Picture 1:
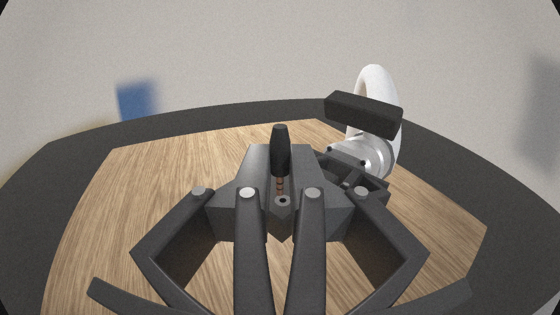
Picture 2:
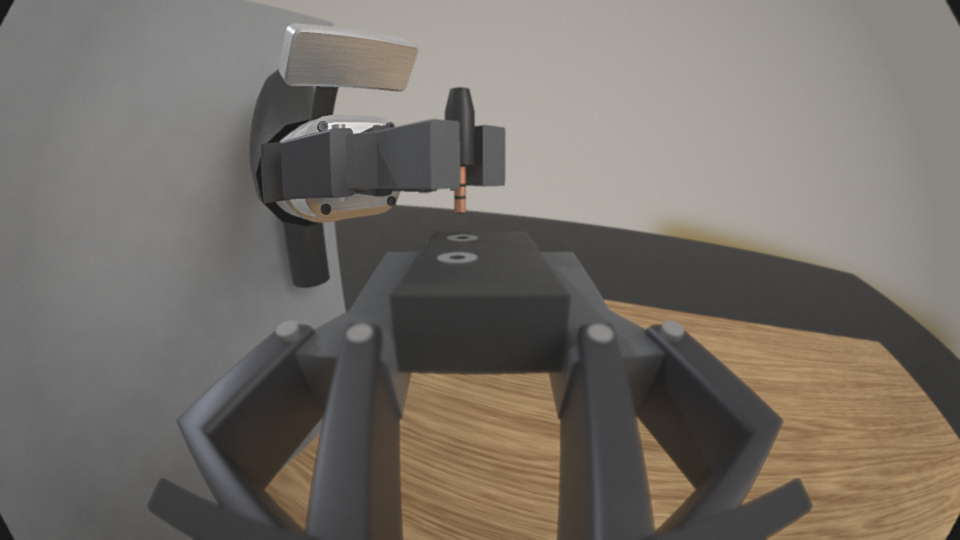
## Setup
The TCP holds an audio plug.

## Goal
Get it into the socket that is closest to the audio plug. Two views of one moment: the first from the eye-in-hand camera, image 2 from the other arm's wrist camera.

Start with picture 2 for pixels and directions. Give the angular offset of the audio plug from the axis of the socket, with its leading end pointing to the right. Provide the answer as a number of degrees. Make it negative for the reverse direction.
0
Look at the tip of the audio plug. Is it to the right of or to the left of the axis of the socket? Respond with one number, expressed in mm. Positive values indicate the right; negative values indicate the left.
-0.5
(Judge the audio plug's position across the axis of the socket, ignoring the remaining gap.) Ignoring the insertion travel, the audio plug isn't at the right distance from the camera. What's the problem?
It's too far from the camera.
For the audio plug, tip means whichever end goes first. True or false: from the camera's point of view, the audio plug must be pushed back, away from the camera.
False
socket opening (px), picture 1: (282, 200)
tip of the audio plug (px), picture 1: (279, 194)
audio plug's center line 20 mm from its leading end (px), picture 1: (279, 160)
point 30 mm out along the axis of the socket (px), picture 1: (283, 151)
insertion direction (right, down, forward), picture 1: [0.00, 0.85, 0.52]
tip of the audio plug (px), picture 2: (460, 213)
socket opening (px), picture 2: (462, 237)
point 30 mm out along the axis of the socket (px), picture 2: (461, 131)
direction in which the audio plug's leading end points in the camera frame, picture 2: [0.00, 0.96, 0.29]
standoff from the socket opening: 6.7 mm
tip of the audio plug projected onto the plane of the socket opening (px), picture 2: (460, 235)
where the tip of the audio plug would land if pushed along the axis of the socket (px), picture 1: (279, 203)
